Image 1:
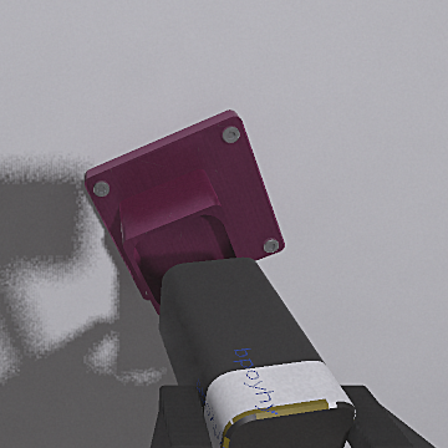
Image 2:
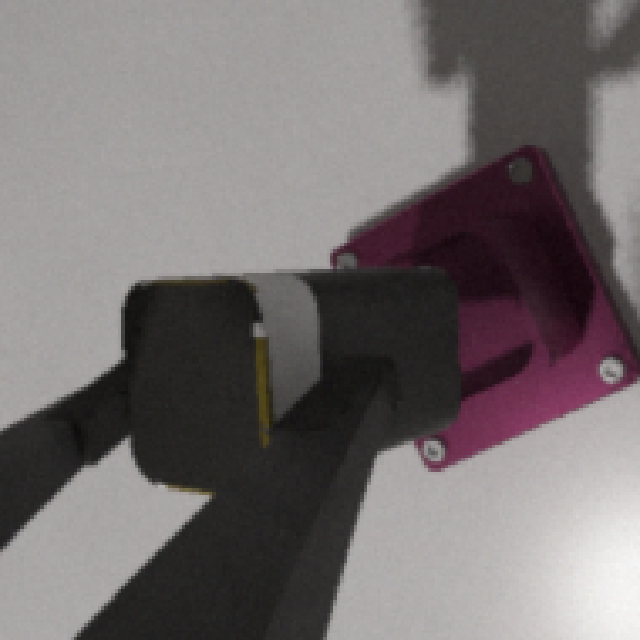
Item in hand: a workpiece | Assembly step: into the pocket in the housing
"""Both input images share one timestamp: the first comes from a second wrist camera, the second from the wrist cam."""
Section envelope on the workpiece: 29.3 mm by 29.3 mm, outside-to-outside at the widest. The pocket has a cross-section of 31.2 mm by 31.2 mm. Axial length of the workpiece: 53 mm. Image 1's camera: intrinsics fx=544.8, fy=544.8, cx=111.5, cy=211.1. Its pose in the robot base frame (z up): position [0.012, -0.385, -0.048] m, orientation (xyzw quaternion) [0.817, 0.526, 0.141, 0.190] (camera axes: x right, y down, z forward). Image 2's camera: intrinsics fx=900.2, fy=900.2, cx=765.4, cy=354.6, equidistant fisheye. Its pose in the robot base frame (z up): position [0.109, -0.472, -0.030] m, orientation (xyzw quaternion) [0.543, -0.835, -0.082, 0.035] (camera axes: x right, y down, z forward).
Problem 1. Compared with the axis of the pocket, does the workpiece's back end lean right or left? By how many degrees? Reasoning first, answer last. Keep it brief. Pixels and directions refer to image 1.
Leading end at (207,298)
50 mm back along its center line: (279,443)
If it were straight, that would be at (249,436)
The difference has a component of 27.1 px right
At about 4.6 px/mm, that's 27.1 / 4.6 = 5.9 mm
Its back end leans asin(5.9 / 50) = 7° that way, so its leading end points left
=> Right, 7°

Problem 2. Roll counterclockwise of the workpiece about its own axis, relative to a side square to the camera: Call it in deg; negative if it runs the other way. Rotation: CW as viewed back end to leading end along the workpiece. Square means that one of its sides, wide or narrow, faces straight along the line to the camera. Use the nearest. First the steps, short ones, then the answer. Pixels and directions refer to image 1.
Across its leading end, its midline runs from (162,303) to (250,293)
Square to the camera, that would run from (165,318) to (249,278)
So it's rolled about 26° clockwise
=> -26

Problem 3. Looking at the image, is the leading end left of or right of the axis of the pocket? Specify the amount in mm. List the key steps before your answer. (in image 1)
Leading end at (207,298), pocket at (188,263)
Gap along the axis ≈ 21.3 mm
Pushed straight in, it lands at (195,260)
Its miss has a component of 7.9 px right
Scale that way ≈ 3.01 px/mm
Offset = 7.9 / 3.01 = 2.6 mm
=> Right, 2.6 mm

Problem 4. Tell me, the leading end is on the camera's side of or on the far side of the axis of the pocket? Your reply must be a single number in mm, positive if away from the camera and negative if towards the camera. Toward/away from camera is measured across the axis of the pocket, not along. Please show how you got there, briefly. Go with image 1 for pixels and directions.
Image 1: leading end at (207,298), pocket at (188,263)
Image 2: leading end at (394,347), pocket at (447,323)
Let g be the gap along the axis, d the offset away from image 1's camera, and s the offset to the right in image 1
s ≈ 2.6 mm
In image 1 it looks 11.4 mm out along the axis: 0.56 g + 0.83 d - 0.01 s = 11.4
In image 2 it looks 0.5 mm across the axis (down is positive): -1.0 d - 0.03 s = 0.5
Solving: g = 21.3 mm, d = -0.6 mm
=> -0.6

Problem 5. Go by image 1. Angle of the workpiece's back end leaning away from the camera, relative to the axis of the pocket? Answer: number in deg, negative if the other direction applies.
6

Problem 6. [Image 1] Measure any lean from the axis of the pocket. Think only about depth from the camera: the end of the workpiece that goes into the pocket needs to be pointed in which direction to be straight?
Away from the camera

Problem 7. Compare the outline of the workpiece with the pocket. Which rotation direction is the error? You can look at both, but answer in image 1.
Clockwise

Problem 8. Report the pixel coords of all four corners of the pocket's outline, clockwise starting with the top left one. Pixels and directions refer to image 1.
(127,244), (217,208), (246,282), (162,313)

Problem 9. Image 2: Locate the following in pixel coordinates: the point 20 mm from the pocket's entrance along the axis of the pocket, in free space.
(407,339)

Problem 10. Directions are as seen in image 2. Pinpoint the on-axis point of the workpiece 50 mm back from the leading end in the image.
(202,385)

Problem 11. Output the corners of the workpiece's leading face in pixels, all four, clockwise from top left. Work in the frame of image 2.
(333,272), (456,270), (461,427), (339,418)

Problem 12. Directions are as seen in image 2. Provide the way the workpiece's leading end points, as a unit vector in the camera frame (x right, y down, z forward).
[0.17, -0.11, 0.98]

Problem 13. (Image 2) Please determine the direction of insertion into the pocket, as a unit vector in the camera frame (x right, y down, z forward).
[0.03, -0.18, 0.98]

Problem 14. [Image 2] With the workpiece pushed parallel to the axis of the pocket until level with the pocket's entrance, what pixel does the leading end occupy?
(437,330)

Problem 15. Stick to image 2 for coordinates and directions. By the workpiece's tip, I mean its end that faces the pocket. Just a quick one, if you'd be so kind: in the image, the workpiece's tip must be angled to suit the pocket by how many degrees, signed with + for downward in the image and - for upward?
-6°
